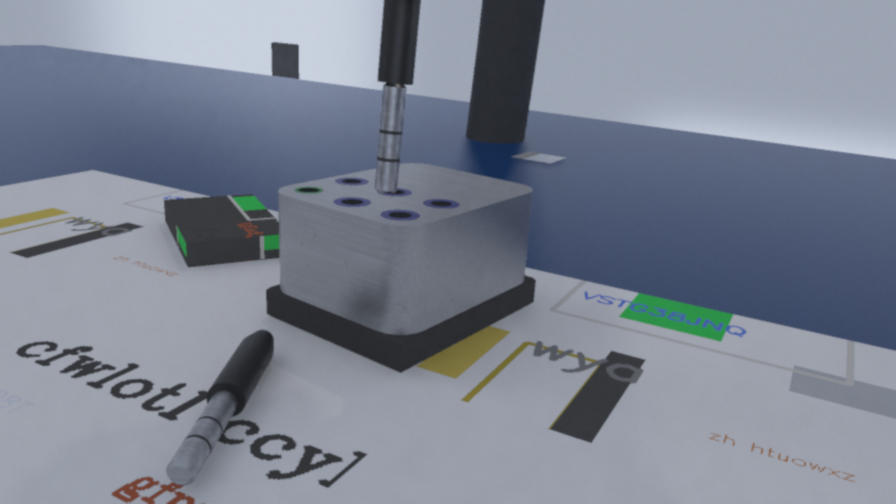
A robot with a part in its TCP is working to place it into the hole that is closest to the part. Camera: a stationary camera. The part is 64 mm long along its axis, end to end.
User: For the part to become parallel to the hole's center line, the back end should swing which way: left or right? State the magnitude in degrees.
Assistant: Left, 3 degrees
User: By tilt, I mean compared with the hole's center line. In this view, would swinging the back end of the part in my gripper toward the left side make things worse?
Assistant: No
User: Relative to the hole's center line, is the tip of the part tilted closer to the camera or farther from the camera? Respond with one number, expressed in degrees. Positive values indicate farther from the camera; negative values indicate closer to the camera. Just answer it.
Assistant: -3
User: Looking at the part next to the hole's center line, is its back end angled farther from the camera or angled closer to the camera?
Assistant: Farther
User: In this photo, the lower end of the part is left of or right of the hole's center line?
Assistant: Left
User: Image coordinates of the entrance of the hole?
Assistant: (400, 215)
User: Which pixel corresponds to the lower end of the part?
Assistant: (385, 192)
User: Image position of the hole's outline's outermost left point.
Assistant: (388, 214)
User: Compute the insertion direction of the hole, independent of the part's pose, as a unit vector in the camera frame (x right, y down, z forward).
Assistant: [-0.05, 0.95, 0.32]
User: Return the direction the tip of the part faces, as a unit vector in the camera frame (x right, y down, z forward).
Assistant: [-0.11, 0.96, 0.27]
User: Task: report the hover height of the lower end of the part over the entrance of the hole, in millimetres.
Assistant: 6 mm
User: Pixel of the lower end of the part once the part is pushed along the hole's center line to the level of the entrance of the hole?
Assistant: (384, 214)
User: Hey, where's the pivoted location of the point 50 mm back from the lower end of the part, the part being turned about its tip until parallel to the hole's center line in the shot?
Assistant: (390, 3)
